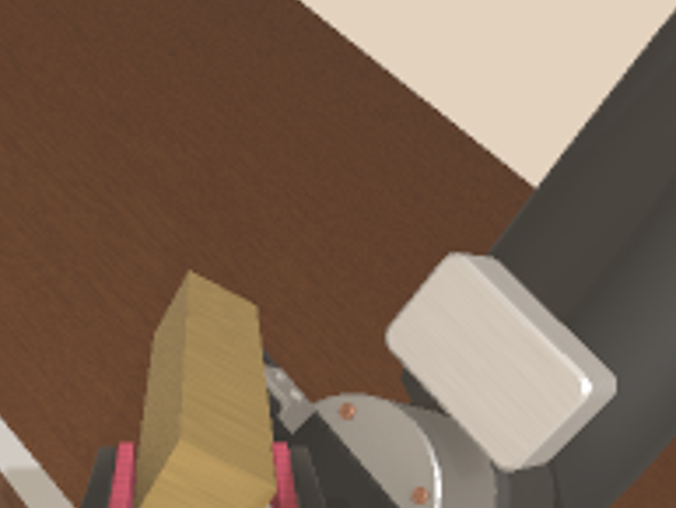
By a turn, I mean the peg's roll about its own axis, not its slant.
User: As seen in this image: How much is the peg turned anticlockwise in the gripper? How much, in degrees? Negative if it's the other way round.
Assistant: -28
